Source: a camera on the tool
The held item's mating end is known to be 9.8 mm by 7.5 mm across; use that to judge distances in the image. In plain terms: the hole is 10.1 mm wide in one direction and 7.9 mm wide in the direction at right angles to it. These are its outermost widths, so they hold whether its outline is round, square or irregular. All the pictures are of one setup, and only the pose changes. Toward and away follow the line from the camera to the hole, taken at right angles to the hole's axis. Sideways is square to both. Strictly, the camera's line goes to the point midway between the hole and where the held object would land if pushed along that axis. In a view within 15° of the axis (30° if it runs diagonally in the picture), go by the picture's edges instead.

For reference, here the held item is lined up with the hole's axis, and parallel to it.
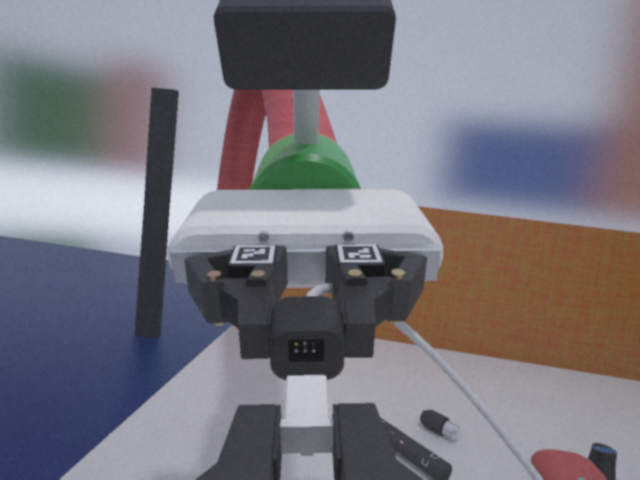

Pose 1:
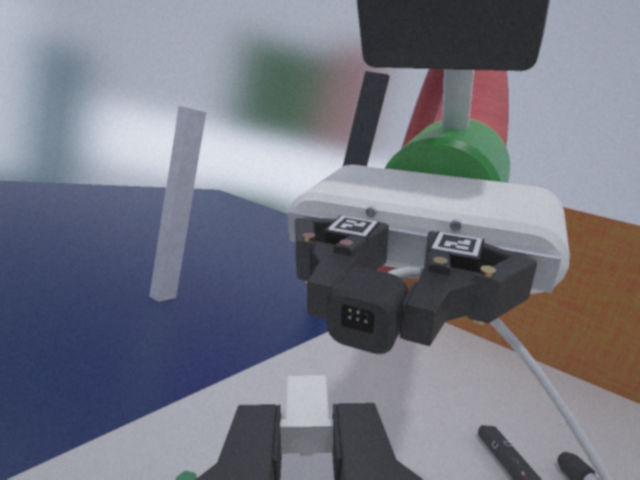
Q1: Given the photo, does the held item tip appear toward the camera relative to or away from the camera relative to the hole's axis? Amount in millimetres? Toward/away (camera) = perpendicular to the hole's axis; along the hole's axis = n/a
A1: away, 6.2 mm
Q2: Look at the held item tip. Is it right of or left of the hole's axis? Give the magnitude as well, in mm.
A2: left, 1.5 mm
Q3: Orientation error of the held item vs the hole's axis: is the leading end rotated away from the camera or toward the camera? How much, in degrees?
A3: away, 13.0 degrees
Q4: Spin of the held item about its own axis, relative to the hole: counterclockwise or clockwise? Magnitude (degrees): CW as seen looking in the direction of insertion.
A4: 0.0 degrees
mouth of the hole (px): [357, 318]
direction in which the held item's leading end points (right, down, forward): [-0.02, -0.40, 0.92]

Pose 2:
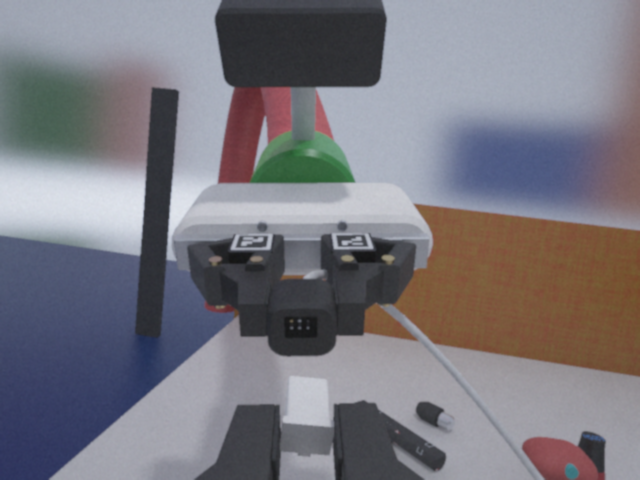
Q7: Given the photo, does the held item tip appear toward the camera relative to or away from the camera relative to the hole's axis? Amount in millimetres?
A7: away, 0.8 mm
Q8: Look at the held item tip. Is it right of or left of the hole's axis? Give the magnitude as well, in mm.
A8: right, 1.6 mm
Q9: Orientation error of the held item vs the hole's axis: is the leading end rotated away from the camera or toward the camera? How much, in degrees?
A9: away, 3.3 degrees
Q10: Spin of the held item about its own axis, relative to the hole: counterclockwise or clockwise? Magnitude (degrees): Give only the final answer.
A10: clockwise, 7.6 degrees
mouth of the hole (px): [300, 327]
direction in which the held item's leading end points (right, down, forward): [-0.02, -0.35, 0.94]

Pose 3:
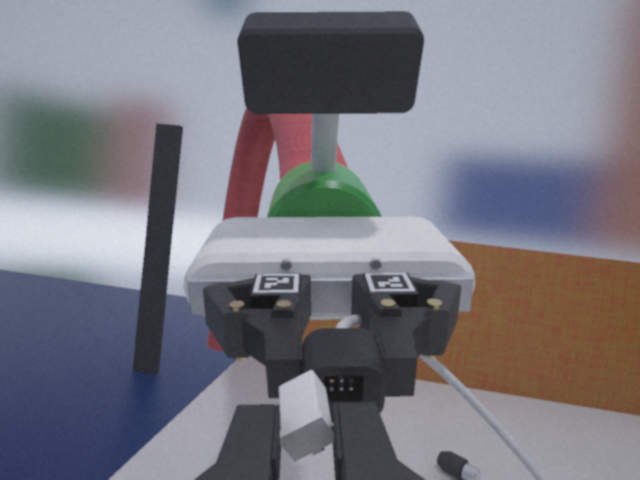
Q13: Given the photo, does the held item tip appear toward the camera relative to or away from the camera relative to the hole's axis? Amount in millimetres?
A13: toward, 1.6 mm
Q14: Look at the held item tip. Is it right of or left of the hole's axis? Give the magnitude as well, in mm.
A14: left, 10.3 mm
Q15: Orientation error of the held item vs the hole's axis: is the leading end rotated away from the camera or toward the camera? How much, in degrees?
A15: toward, 3.6 degrees
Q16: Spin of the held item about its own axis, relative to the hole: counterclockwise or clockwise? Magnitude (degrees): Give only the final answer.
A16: counterclockwise, 29.3 degrees
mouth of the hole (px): [343, 388]
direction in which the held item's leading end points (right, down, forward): [-0.10, -0.38, 0.92]

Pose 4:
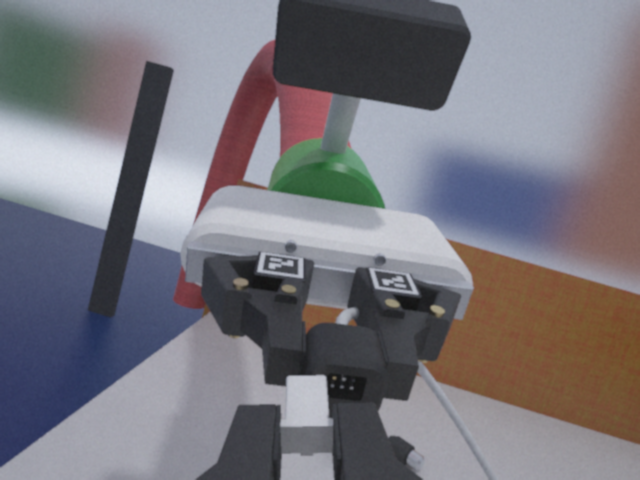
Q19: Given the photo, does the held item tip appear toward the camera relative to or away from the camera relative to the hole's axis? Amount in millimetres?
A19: toward, 1.1 mm
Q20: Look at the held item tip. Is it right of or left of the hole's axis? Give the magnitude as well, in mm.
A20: left, 9.7 mm
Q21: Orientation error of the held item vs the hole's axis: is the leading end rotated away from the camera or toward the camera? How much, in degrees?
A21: away, 0.2 degrees
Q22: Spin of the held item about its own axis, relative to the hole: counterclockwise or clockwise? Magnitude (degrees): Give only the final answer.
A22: counterclockwise, 9.7 degrees
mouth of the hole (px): [344, 387]
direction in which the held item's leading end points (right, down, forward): [-0.02, -0.40, 0.92]

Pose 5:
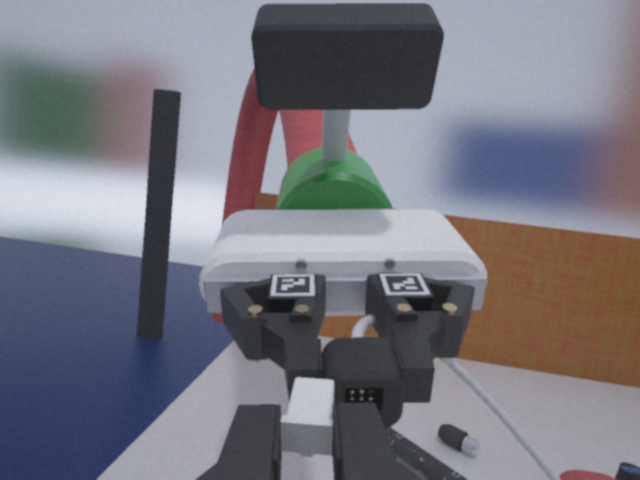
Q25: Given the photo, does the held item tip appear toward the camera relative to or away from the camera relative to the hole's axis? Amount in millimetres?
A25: toward, 6.7 mm
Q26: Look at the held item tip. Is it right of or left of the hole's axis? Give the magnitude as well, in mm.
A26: left, 12.4 mm
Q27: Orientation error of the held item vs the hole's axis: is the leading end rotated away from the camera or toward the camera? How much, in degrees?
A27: away, 5.8 degrees
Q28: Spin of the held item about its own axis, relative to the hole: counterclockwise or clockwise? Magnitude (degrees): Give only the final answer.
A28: 0.0 degrees
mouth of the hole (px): [363, 399]
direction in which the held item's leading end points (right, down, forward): [0.11, -0.32, 0.94]

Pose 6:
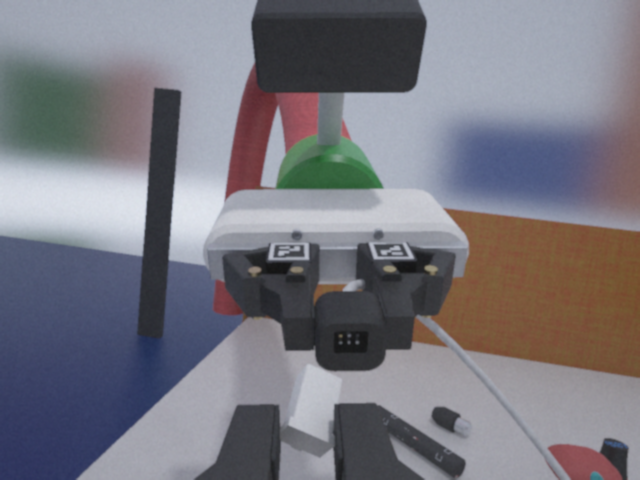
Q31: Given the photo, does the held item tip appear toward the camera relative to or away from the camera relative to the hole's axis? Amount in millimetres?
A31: toward, 6.1 mm
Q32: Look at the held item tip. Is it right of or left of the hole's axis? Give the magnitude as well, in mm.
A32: left, 9.4 mm
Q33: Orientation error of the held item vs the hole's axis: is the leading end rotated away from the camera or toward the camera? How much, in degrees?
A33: toward, 14.2 degrees
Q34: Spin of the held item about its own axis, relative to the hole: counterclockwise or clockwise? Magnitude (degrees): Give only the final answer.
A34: clockwise, 26.1 degrees
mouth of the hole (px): [350, 342]
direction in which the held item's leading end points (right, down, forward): [0.21, -0.62, 0.76]

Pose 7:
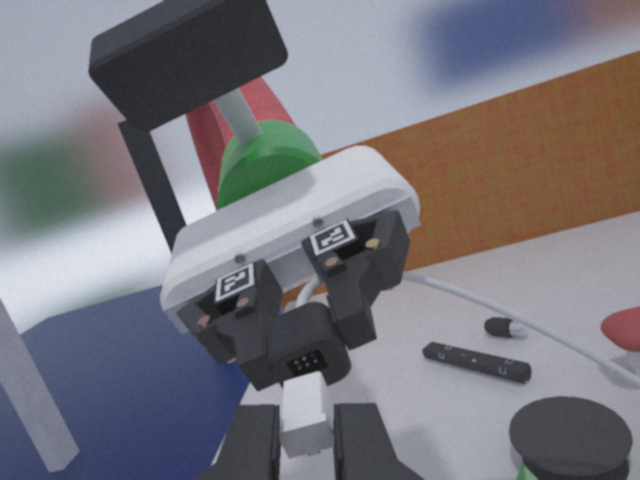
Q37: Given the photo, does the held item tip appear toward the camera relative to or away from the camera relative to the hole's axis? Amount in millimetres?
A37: toward, 4.3 mm
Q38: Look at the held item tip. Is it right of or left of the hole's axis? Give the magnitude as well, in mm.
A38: left, 1.3 mm
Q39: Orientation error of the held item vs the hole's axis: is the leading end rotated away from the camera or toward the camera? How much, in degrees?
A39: away, 4.6 degrees
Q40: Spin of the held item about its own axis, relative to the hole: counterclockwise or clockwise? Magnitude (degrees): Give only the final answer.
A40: clockwise, 4.8 degrees
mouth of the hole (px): [307, 364]
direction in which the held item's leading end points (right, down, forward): [-0.02, -0.40, 0.92]
